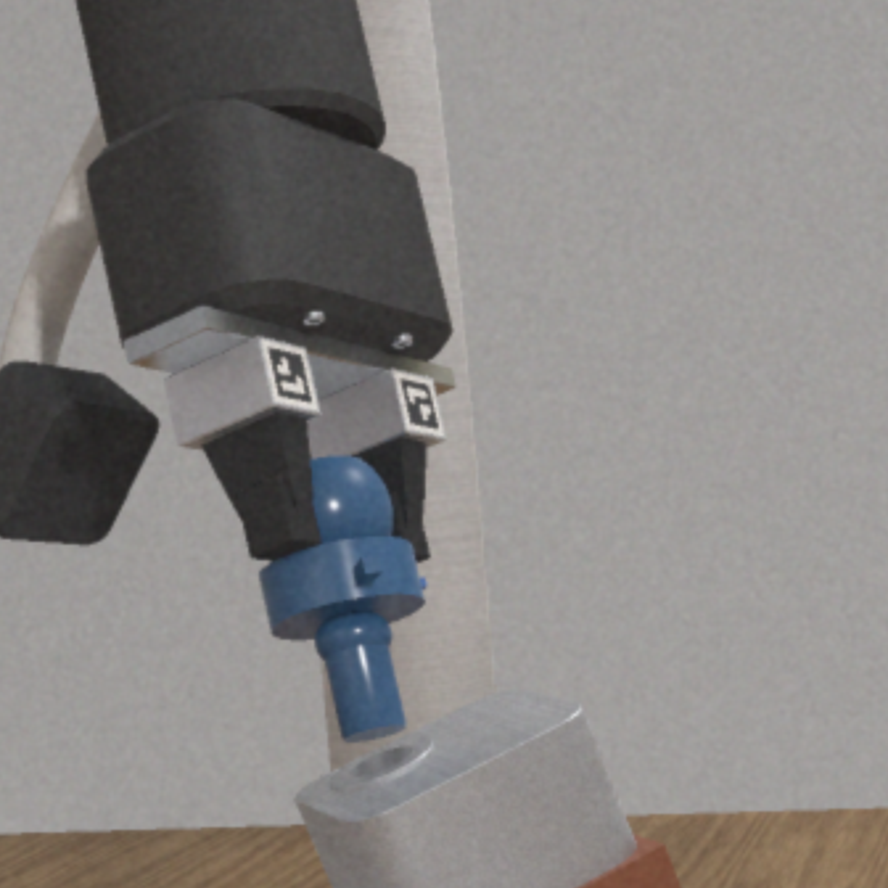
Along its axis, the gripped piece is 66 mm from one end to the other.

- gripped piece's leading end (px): [374, 734]
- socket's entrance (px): [381, 761]
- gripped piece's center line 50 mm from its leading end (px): [329, 534]
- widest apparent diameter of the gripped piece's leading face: 63 px
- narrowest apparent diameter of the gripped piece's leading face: 11 px
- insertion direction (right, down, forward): [0.32, 0.90, 0.31]
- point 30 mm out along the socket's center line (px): [332, 646]
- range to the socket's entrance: 57.8 cm
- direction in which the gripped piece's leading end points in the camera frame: [0.24, 0.96, -0.13]
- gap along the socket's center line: 5.5 mm
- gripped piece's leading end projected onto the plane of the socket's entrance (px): [383, 754]

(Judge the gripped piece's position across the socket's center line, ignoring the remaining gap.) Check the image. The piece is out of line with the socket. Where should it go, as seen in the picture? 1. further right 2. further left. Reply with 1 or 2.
2

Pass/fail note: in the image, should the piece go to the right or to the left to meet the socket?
To the left

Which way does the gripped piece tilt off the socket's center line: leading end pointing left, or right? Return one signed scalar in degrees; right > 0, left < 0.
-10

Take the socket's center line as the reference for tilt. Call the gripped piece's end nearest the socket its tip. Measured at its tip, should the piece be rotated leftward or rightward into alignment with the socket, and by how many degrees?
Rightward, 10°

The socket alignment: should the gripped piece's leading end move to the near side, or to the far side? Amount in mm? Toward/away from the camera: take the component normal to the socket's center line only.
Hard to tell from this view: probably between 12.0 mm to the near side and 1.0 mm to the near side. I'd look again from closer, or from another side.

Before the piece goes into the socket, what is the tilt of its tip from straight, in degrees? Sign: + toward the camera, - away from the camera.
+24°
